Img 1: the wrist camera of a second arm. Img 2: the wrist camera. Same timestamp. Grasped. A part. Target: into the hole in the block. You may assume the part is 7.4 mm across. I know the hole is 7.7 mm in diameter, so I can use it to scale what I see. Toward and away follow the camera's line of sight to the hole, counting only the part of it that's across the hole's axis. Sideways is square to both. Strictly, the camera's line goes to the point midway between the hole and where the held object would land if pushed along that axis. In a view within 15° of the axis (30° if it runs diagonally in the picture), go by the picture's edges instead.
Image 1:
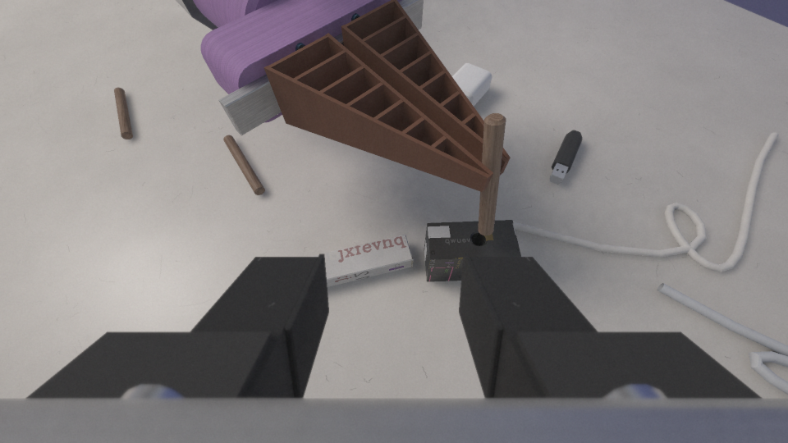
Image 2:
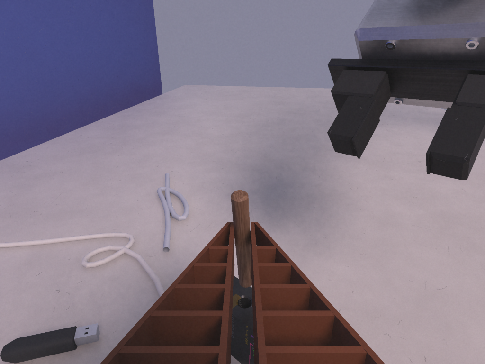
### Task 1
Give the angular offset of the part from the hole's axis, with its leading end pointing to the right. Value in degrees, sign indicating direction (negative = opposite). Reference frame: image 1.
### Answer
+12
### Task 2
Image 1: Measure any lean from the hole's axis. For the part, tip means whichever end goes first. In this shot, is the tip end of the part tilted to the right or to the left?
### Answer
It's tilted to the right.
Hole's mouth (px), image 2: (244, 301)
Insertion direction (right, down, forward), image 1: [0.03, 0.50, 0.87]
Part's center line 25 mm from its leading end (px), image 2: (243, 253)
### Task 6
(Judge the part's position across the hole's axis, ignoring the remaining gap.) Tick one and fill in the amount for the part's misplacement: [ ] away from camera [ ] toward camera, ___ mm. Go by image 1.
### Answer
Toward camera, 1.3 mm
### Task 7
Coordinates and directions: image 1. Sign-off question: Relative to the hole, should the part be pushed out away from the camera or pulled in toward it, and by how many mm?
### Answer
Out away from the camera, 1.3 mm
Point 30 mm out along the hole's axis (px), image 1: (491, 208)
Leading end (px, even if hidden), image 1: (485, 231)
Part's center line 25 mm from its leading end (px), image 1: (488, 194)
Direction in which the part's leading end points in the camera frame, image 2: [0.05, 0.78, 0.62]
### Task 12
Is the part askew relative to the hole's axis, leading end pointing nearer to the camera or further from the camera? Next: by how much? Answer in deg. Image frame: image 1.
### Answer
7° nearer
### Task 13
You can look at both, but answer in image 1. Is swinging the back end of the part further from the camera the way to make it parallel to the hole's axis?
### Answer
No
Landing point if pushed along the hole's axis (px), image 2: (245, 299)
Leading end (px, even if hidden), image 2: (245, 282)
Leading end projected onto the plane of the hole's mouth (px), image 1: (480, 241)
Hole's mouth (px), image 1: (478, 238)
